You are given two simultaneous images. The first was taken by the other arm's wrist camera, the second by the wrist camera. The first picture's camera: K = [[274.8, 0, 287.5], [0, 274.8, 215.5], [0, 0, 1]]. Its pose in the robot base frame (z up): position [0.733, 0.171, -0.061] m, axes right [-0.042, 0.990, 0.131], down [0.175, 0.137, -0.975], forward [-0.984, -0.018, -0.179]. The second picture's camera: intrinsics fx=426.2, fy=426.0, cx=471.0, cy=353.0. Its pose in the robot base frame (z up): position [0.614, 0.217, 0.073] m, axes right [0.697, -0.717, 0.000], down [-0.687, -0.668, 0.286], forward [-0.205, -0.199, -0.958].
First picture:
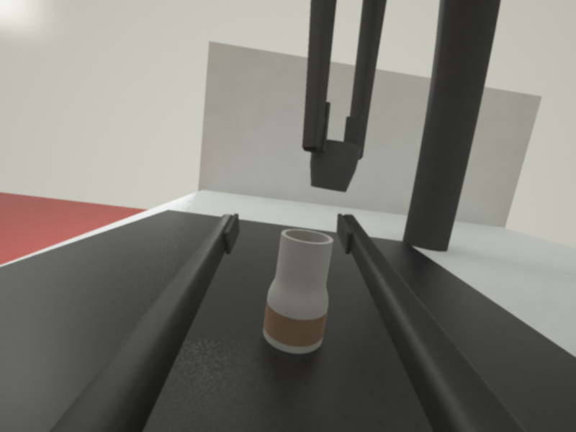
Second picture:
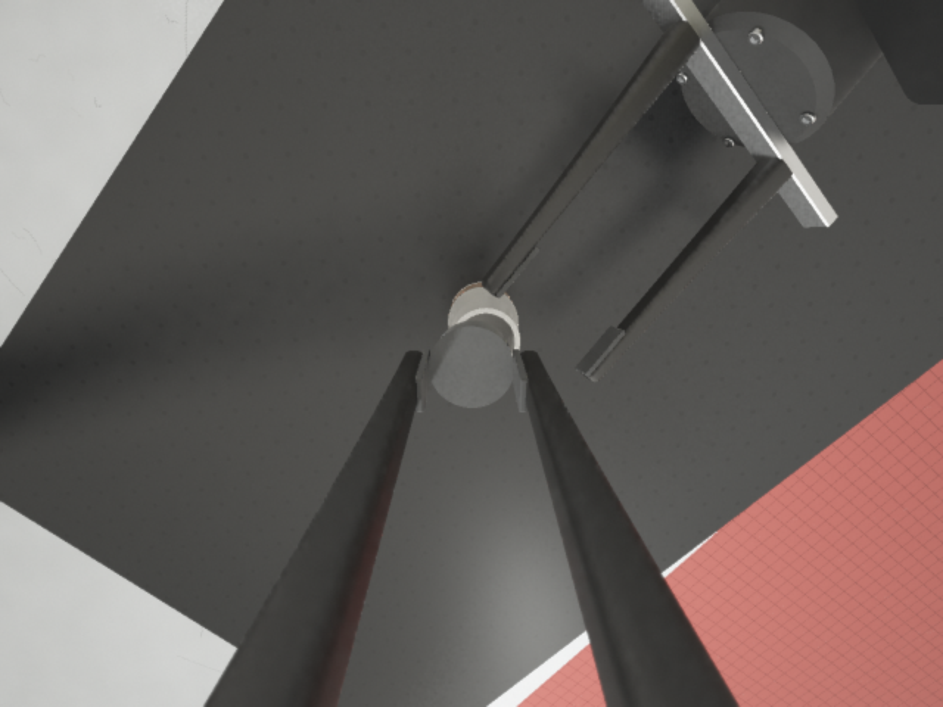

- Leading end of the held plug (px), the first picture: (328, 189)
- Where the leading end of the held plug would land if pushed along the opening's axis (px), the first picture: (320, 238)
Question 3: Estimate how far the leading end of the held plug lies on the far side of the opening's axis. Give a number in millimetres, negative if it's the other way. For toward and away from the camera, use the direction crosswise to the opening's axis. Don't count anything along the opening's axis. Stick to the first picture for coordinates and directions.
-0.2
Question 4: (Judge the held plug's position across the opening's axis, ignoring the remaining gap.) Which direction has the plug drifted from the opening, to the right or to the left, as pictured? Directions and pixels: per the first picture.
It has drifted to the right.
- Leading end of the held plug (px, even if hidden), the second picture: (474, 346)
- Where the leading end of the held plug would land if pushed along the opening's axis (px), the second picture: (474, 329)
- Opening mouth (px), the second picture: (485, 342)
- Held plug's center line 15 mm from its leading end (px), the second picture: (472, 359)
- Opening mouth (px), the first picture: (307, 235)
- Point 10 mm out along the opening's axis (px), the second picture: (486, 349)
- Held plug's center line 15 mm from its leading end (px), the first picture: (333, 160)
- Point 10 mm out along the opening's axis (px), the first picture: (309, 218)
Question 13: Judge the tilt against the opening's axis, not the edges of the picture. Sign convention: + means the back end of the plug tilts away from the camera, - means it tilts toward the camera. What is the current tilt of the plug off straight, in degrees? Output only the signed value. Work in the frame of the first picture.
+2.2
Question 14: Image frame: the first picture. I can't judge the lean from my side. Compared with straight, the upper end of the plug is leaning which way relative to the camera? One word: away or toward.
away
